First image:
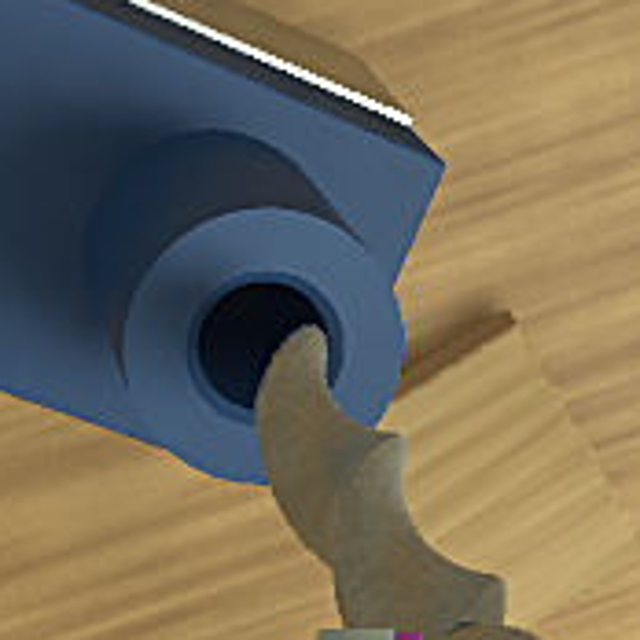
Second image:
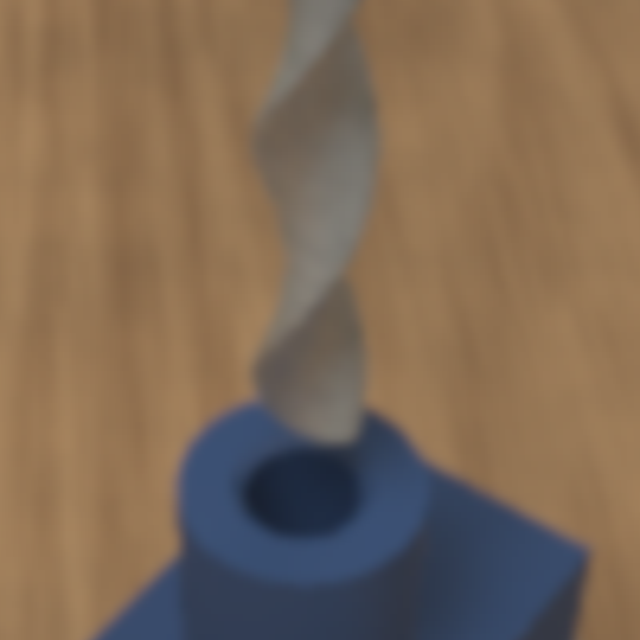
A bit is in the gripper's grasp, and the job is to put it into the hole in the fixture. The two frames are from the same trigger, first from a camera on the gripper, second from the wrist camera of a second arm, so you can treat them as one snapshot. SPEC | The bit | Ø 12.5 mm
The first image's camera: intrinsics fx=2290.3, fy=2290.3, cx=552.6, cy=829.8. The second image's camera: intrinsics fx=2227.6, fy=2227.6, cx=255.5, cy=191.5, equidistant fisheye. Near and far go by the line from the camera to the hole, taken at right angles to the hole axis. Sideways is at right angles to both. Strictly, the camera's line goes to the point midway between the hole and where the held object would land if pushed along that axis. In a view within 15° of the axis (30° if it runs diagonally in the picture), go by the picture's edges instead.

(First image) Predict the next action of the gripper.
It's lined up and straight, so push it straight in.
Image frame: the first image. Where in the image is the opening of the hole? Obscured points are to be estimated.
(266, 350)
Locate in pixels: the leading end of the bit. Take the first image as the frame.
(290, 385)
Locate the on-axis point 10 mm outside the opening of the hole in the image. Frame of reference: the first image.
(285, 382)
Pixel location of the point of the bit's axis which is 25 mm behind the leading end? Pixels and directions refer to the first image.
(345, 478)
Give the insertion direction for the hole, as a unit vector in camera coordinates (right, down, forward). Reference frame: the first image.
[-0.28, -0.48, 0.83]
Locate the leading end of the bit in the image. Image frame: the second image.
(307, 413)
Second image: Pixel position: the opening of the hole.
(302, 484)
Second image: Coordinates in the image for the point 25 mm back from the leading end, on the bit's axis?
(312, 241)
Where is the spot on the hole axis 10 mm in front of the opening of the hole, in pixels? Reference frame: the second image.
(304, 424)
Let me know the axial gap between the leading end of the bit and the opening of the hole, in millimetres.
12.0
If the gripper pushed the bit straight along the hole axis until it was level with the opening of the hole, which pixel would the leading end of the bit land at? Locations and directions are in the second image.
(305, 486)
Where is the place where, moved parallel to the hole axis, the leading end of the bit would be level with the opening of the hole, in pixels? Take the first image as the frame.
(267, 347)
